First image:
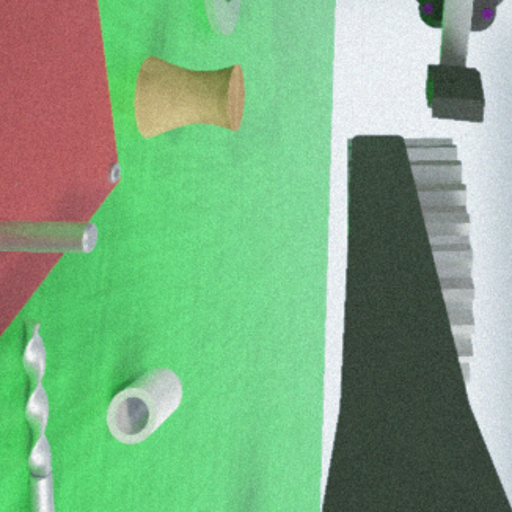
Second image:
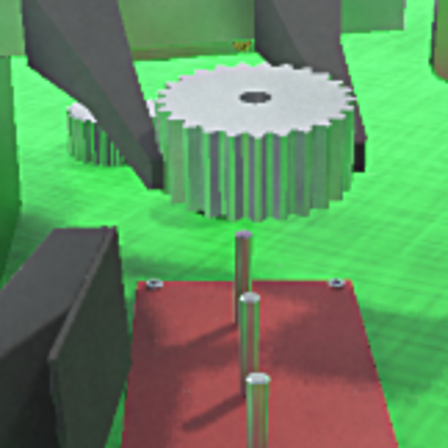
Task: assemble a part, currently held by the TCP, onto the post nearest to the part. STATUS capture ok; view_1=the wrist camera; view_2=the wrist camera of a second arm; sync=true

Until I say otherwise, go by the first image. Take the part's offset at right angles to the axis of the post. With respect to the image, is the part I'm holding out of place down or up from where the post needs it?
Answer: down
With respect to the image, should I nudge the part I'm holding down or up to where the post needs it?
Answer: up
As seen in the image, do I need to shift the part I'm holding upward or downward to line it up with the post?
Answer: upward
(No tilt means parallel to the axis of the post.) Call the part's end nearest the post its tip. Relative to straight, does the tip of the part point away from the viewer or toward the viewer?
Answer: toward
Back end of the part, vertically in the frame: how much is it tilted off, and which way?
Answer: 2°, up
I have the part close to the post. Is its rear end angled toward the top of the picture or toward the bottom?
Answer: Top
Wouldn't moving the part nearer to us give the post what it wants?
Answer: No
